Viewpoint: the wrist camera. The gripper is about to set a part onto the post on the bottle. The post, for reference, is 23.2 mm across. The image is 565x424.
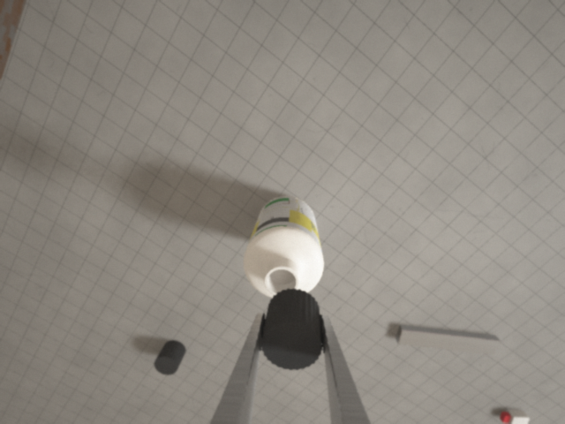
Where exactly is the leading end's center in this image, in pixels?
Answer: (293, 310)

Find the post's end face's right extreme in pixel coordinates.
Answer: (298, 282)

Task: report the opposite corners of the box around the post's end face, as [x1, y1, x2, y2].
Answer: [264, 267, 298, 296]

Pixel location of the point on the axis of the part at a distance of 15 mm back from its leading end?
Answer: (292, 330)

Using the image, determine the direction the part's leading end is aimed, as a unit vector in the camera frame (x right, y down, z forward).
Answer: [0.08, -0.32, 0.94]

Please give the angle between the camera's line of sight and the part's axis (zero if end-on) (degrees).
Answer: 38

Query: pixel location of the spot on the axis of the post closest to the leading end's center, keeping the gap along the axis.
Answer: (279, 313)

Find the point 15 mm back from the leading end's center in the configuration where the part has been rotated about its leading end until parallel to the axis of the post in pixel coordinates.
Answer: (293, 330)

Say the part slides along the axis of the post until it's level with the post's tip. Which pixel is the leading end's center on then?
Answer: (293, 279)

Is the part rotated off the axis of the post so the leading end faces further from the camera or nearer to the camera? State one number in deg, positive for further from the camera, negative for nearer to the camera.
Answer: 0

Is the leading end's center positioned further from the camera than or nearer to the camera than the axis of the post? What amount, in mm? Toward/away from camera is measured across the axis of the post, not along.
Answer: 2.7 mm nearer

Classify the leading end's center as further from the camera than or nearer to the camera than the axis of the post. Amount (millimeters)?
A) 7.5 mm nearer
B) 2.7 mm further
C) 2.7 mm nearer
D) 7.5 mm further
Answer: C

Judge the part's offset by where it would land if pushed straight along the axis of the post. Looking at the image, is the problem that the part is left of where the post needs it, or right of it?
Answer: It's right of it.

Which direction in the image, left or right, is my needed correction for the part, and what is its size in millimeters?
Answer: Left, 7.8 mm
